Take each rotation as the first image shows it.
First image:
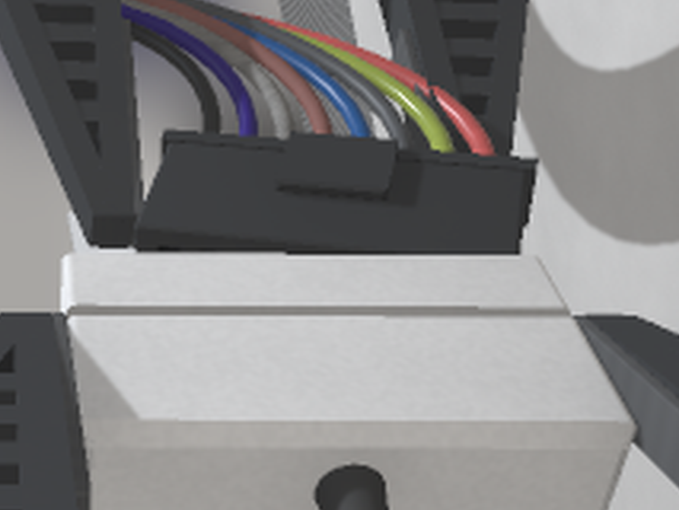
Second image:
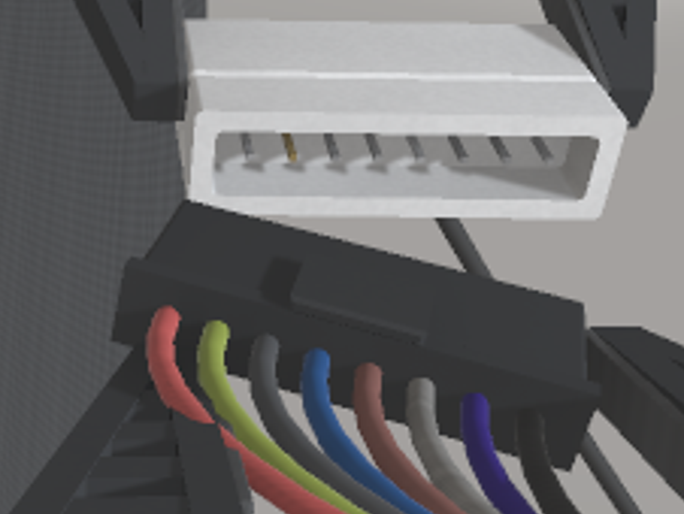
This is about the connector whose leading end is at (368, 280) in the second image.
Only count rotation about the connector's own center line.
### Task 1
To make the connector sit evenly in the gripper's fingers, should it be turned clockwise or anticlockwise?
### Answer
Clockwise

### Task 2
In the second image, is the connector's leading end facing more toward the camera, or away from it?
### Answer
Away
